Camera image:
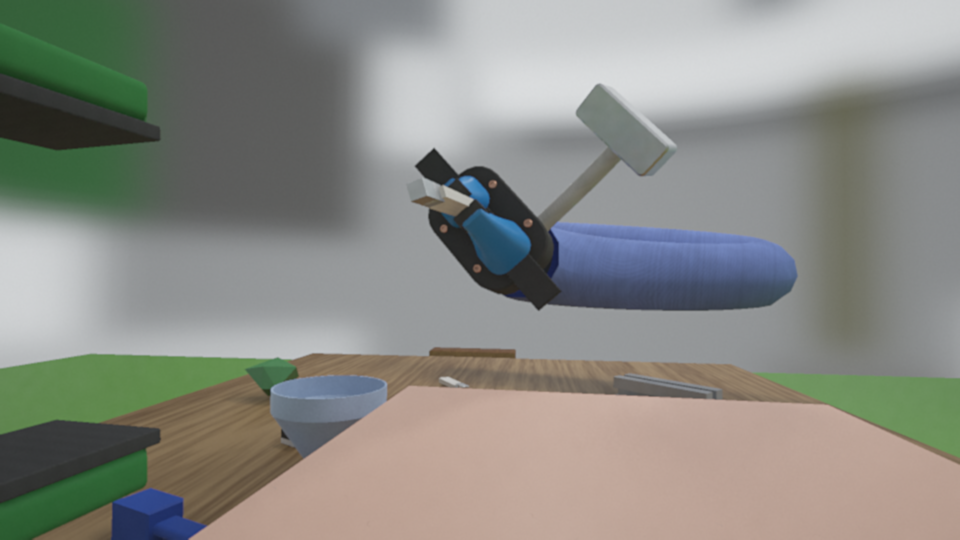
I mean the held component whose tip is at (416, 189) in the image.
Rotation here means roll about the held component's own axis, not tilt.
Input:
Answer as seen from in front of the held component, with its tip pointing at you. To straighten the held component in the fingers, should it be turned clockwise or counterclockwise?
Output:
counterclockwise

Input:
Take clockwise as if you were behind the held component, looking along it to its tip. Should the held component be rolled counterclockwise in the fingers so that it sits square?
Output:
no

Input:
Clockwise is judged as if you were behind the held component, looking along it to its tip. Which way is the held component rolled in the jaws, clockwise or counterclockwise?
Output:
counterclockwise

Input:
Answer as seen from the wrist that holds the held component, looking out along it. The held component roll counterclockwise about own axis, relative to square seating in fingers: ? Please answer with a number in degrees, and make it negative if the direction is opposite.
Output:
+26
